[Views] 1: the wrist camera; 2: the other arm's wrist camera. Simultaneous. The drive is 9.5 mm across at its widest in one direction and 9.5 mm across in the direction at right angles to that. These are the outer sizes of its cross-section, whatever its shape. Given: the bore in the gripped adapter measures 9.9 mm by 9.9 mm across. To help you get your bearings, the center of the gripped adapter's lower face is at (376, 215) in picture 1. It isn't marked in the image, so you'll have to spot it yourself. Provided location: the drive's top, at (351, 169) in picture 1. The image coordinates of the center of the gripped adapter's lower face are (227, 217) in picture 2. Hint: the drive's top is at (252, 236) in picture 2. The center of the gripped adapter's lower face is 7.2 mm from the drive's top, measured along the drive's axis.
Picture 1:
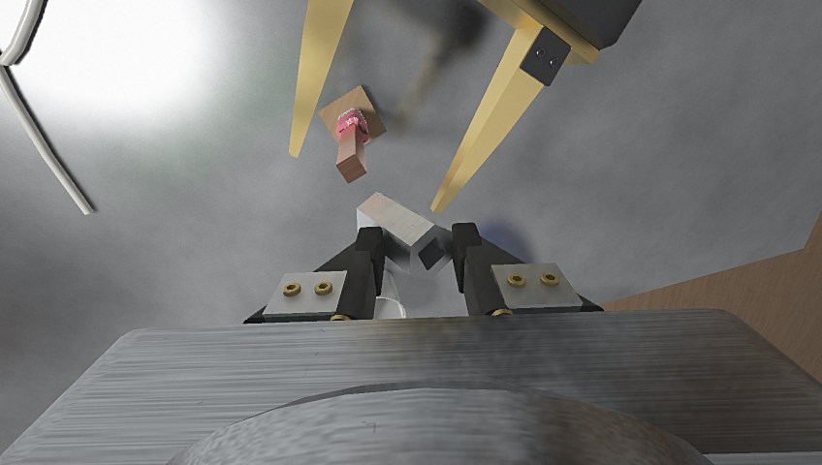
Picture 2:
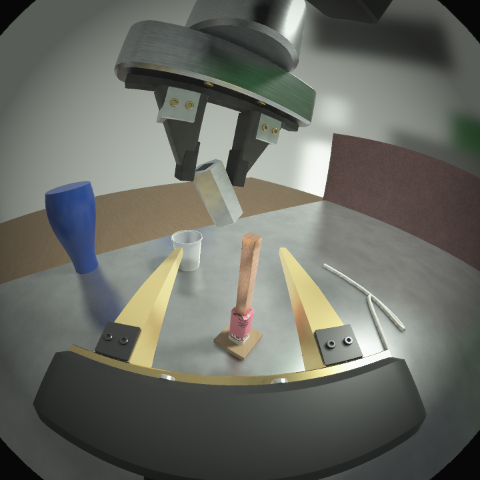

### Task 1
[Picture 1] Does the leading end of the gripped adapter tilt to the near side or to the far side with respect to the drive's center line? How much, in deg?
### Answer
1 degree to the far side
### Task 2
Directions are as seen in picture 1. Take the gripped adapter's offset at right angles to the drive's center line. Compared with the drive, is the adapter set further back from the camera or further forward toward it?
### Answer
Further back
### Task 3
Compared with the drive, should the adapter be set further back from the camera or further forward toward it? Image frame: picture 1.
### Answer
Further forward
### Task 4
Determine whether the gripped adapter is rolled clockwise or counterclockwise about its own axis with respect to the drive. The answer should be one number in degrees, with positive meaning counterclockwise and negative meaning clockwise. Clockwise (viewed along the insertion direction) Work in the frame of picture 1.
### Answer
-1
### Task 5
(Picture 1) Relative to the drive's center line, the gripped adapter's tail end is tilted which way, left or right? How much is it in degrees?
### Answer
27 degrees right
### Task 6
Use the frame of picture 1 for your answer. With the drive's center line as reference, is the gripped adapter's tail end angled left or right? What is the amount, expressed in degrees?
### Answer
27 degrees right
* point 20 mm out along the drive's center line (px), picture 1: (351, 185)
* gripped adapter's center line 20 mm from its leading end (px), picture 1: (402, 233)
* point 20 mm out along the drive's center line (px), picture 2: (255, 206)
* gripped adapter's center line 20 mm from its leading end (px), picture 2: (216, 192)
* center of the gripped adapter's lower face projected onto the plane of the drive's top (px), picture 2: (227, 227)
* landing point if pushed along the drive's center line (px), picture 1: (375, 208)
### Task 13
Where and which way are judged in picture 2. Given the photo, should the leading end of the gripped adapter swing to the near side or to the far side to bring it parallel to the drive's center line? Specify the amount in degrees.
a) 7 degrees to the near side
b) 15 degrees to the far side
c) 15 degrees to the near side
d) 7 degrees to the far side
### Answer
c
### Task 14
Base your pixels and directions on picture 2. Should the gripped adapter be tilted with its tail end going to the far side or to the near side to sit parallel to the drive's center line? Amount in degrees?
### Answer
15 degrees to the far side
